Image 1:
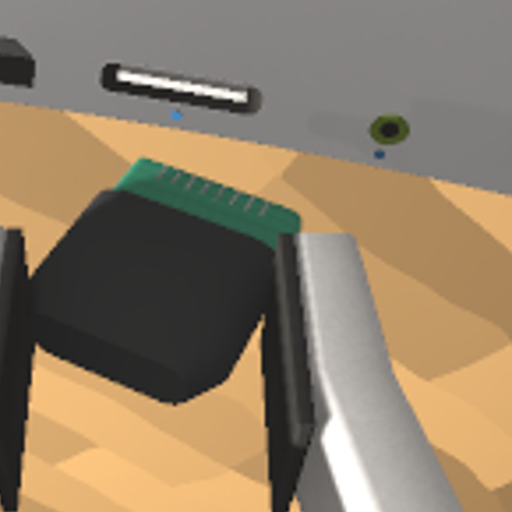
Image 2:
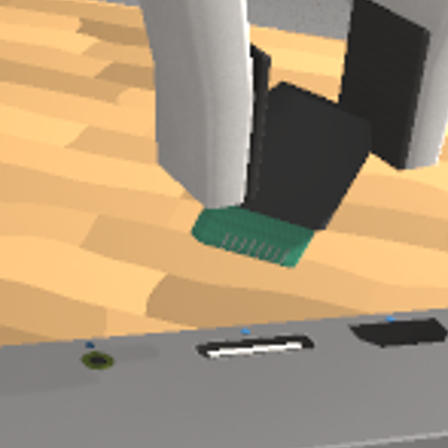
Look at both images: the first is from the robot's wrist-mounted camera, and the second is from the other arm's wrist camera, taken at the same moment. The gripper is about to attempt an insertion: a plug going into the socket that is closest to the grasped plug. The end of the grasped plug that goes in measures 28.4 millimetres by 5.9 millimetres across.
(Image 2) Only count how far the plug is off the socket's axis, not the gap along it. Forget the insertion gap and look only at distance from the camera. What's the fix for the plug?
Move it away from the camera.
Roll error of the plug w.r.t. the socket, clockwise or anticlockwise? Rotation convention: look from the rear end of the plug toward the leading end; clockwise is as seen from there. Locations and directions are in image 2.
anticlockwise
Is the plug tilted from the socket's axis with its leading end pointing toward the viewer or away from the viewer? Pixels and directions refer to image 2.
toward
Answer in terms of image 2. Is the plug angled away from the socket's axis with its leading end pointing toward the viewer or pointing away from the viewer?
toward
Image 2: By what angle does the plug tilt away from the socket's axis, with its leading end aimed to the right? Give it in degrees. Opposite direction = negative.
-18.5
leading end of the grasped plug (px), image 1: [217, 196]
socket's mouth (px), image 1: [181, 89]
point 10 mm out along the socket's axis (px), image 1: [177, 124]
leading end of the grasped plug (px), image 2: [243, 250]
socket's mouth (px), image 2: [256, 346]
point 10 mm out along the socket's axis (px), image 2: [263, 309]
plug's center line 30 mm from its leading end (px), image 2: [312, 128]
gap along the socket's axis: 25.5 mm
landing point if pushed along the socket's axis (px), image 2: [225, 349]
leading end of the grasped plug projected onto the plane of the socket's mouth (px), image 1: [224, 96]
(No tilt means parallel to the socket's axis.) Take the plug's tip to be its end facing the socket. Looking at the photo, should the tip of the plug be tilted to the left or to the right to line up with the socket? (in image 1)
To the left.
